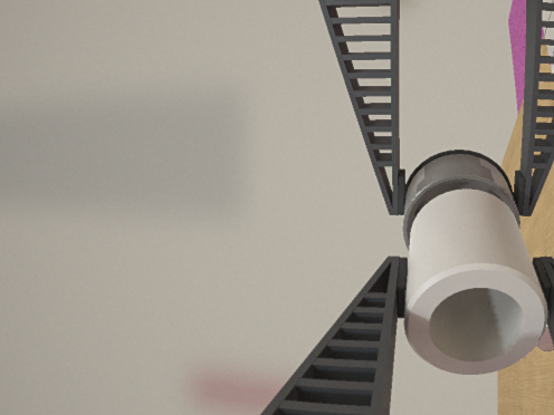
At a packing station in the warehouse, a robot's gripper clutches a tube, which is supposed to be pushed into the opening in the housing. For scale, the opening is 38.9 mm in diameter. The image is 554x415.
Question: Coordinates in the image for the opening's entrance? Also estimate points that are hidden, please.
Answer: [462, 230]

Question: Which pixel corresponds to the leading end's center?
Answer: [464, 239]

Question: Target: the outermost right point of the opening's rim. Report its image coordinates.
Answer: [511, 223]

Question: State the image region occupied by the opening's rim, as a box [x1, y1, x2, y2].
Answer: [412, 184, 511, 272]

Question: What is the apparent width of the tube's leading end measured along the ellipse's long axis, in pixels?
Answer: 109

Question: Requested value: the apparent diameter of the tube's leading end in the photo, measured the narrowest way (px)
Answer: 95

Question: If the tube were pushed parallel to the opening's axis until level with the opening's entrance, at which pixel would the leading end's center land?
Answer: [461, 218]

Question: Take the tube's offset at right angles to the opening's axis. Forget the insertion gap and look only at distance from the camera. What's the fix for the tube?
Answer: Move it away from the camera.

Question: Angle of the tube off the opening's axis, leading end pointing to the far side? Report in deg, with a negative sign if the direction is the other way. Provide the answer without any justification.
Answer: 0
